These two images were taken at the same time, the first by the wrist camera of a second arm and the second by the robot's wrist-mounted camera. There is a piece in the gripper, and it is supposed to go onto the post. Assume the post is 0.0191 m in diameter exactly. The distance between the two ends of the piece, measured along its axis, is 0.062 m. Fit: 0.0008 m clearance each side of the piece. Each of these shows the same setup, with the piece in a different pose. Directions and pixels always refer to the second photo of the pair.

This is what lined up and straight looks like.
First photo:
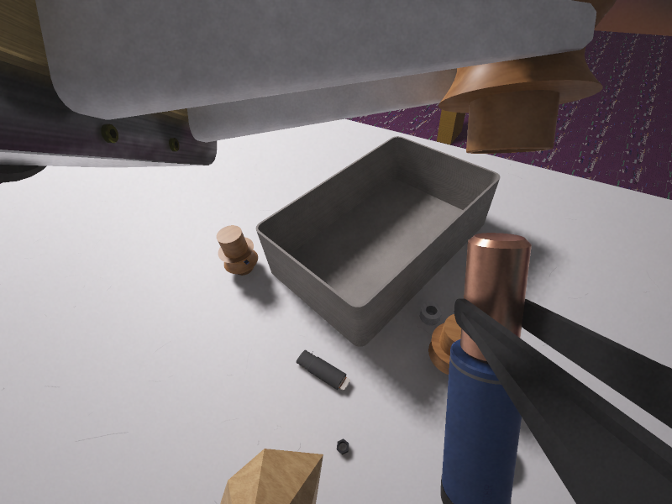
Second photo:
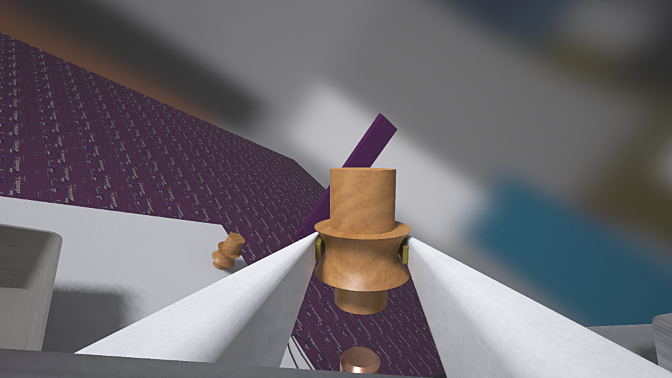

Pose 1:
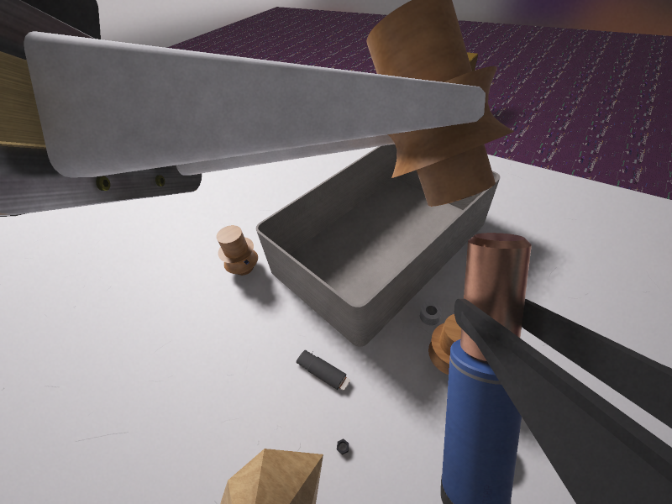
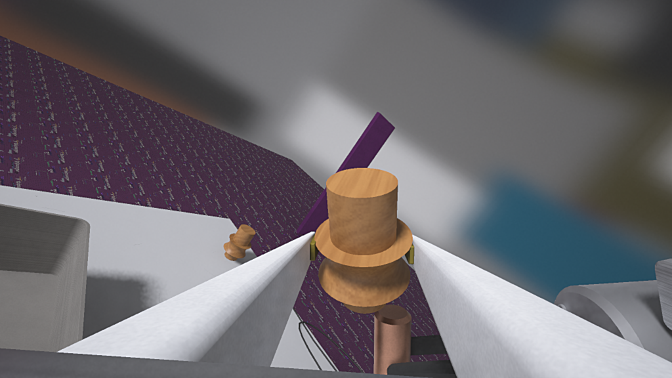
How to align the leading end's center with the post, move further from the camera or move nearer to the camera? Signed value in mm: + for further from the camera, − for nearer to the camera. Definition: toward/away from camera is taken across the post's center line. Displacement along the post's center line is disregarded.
9.7

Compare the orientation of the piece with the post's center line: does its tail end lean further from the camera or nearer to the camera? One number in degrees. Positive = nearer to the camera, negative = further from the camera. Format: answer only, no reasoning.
20

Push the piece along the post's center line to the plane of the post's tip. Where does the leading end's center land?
(363, 319)
